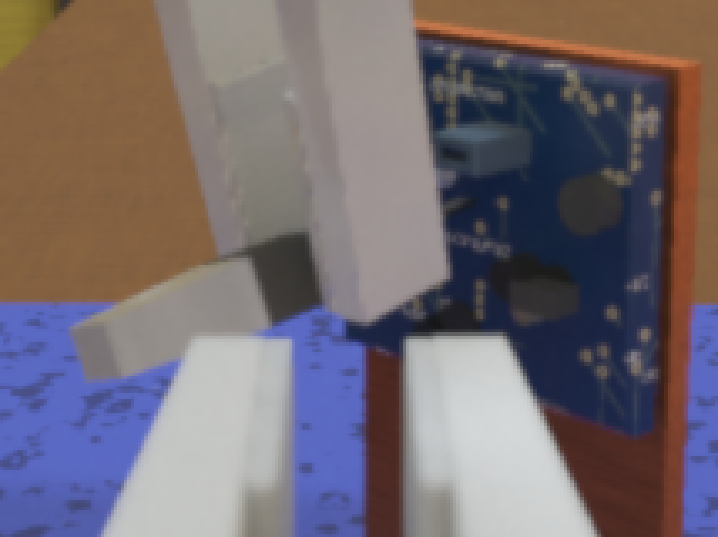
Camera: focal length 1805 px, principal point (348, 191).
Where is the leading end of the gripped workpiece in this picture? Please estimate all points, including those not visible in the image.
(465, 202)

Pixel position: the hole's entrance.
(452, 155)

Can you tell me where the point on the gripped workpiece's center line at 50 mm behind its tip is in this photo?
(160, 326)

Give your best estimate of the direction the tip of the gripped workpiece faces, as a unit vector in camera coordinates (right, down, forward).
[0.74, -0.28, 0.62]

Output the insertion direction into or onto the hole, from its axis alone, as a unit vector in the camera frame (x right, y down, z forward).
[0.74, -0.17, 0.65]

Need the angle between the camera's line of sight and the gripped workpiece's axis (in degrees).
49°

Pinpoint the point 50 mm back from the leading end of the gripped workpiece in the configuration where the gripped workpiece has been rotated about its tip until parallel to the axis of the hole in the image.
(157, 278)

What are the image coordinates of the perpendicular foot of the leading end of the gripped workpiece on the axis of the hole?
(438, 158)

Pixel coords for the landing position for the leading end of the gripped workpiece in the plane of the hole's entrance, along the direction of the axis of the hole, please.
(480, 199)

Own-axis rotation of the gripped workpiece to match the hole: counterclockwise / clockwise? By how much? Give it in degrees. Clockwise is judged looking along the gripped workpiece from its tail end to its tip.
Hard to tell from this view: somewhere between 31° clockwise and 2° counterclockwise. A closer look or another angle would help.

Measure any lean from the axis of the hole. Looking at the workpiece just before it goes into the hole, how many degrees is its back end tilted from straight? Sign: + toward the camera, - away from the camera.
-2°

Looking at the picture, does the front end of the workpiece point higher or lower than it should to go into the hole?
higher

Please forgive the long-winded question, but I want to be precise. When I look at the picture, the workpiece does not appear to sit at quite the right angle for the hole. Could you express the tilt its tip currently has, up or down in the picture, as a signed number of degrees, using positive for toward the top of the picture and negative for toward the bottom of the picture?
+6°

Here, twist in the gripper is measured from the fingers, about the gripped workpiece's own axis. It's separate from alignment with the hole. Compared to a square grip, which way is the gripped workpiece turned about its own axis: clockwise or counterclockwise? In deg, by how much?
Hard to tell from this view: somewhere between 2° clockwise and 31° counterclockwise. I'd look again from closer, or from another side.

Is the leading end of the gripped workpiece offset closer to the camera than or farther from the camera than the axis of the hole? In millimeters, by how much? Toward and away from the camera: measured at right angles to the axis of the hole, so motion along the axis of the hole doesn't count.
closer, 3.3 mm

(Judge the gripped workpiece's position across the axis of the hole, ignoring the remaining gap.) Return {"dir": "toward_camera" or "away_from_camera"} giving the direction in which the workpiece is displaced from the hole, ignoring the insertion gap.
{"dir": "toward_camera"}
